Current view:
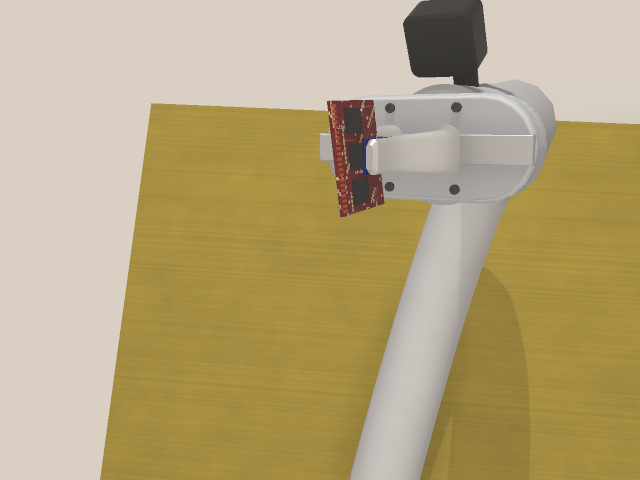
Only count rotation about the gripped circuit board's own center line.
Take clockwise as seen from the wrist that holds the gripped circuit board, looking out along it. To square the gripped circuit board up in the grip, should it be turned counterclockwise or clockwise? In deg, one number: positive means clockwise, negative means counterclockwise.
-7

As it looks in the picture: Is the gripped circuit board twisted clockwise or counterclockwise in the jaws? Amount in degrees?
counterclockwise, 7°
